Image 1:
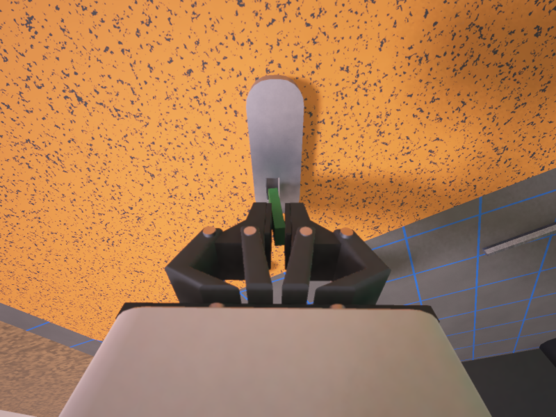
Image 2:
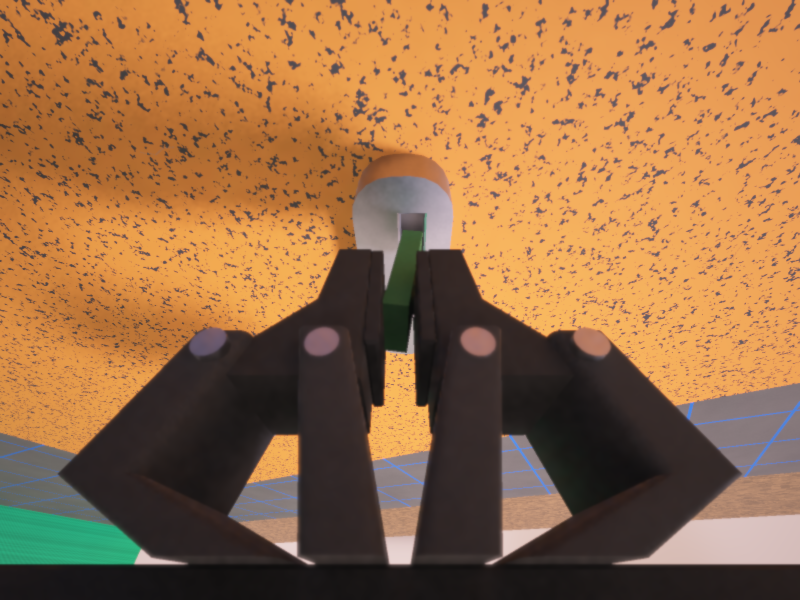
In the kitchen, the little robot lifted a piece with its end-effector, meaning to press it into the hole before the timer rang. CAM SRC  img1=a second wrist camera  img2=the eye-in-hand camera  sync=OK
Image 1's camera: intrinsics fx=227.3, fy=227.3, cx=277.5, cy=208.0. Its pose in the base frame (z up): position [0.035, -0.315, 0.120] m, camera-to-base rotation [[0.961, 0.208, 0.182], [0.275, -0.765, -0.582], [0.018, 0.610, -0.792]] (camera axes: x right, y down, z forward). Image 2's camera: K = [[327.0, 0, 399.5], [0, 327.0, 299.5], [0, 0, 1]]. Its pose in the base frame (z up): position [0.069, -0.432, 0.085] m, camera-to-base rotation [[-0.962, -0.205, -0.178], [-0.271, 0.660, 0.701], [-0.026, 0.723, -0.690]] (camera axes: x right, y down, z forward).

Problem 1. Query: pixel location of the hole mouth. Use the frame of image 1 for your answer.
[272, 189]
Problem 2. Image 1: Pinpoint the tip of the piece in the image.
[272, 197]
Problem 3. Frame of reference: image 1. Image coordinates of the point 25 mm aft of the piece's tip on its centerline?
[279, 233]
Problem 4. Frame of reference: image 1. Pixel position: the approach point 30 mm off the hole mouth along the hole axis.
[272, 225]
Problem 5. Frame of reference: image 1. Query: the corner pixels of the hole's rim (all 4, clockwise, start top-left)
[266, 178], [278, 178], [278, 200], [267, 200]
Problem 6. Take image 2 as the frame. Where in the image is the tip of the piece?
[411, 253]
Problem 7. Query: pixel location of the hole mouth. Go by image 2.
[411, 238]
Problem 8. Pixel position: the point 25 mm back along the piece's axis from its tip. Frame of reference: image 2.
[397, 320]
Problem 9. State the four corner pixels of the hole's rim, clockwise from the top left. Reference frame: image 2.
[399, 214], [424, 214], [423, 259], [400, 259]
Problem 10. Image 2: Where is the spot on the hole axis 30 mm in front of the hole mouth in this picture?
[411, 324]
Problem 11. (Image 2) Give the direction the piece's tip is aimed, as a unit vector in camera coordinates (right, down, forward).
[0.14, -0.64, 0.76]
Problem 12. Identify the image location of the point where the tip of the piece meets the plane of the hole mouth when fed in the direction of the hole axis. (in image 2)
[411, 236]
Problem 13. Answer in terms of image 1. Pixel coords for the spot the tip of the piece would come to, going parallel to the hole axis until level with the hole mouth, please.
[272, 190]
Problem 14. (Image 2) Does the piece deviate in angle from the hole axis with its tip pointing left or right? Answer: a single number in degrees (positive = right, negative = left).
7
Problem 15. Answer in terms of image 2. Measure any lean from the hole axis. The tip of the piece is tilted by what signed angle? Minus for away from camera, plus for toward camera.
-6°
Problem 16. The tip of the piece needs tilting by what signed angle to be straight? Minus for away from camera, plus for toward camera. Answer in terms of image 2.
+6°
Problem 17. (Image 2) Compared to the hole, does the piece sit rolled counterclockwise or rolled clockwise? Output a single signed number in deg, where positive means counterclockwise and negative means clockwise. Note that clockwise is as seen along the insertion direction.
-1
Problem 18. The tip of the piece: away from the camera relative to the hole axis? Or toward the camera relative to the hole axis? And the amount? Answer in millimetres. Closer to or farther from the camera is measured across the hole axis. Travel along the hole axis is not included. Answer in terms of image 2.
0 mm
